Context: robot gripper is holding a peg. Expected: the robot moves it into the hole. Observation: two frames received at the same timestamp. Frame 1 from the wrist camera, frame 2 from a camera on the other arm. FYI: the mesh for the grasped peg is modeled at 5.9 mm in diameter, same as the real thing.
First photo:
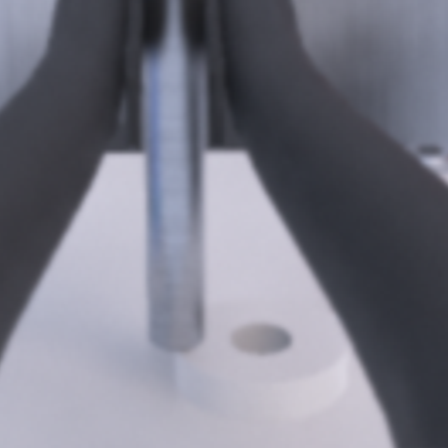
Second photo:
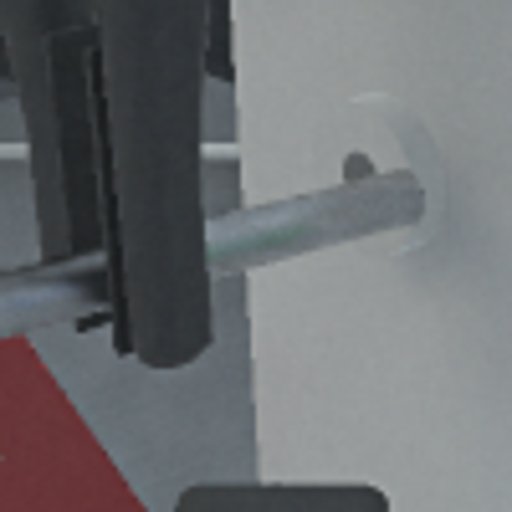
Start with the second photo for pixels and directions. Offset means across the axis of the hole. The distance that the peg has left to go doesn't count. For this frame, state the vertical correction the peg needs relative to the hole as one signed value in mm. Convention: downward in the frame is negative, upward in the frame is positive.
+3.1 mm
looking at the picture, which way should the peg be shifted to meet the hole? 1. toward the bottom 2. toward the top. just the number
2
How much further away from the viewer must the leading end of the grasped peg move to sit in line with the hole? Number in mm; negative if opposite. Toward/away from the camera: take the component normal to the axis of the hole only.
+8.1
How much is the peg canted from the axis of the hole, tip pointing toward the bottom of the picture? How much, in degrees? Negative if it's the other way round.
+2.0
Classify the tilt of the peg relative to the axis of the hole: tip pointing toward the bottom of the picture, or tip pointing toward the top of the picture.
down
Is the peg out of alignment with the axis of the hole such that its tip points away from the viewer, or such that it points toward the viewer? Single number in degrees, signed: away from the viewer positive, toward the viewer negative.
+0.6
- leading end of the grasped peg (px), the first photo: (176, 340)
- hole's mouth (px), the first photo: (260, 338)
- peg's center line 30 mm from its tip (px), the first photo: (174, 66)
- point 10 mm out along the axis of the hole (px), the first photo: (261, 250)
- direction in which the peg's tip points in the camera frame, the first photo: [0.03, 0.91, 0.41]
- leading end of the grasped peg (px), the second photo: (411, 195)
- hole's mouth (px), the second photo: (361, 180)
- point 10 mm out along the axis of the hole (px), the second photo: (286, 202)
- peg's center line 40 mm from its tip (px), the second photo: (68, 286)
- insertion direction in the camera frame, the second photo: [0.75, -0.24, 0.62]
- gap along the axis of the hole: 0.2 mm
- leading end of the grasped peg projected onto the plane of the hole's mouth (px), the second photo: (412, 194)
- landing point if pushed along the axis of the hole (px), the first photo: (176, 342)
